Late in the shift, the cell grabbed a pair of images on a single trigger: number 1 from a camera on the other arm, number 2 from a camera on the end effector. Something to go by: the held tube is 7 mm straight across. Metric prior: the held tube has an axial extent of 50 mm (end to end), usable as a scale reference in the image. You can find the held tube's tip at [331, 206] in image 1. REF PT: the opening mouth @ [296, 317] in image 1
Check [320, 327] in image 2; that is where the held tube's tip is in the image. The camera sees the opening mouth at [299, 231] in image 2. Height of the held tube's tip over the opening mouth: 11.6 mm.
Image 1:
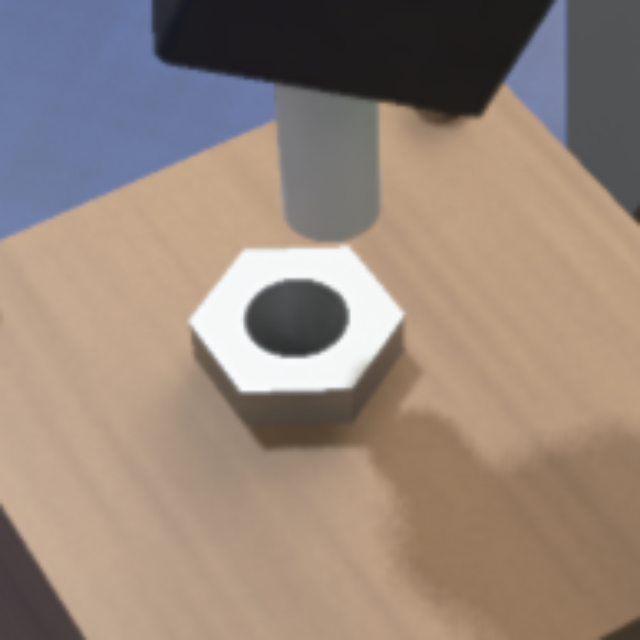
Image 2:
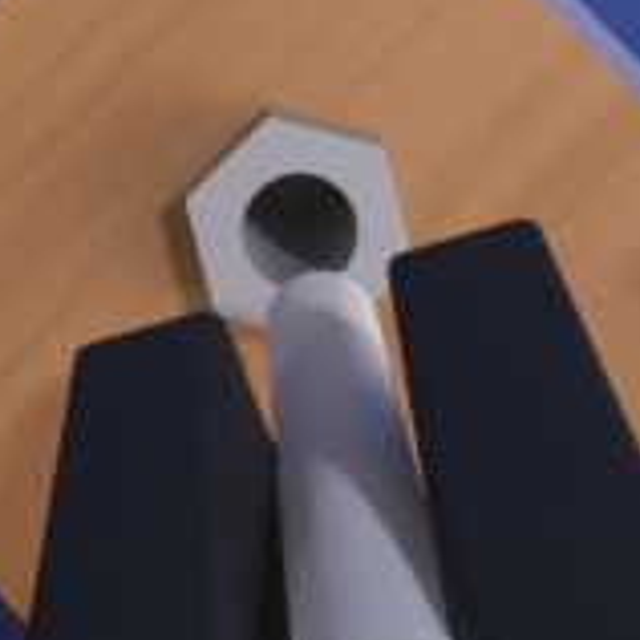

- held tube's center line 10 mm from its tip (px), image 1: [326, 102]
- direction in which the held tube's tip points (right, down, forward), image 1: [0.05, 0.64, 0.76]
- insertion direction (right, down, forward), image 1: [0.05, 0.64, 0.76]
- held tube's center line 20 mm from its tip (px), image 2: [341, 446]
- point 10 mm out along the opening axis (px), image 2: [306, 273]
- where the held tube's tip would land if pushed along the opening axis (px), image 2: [311, 274]
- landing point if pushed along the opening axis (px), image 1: [336, 316]
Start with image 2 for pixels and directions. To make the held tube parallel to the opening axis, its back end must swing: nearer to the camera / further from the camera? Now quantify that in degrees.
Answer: 0.0°
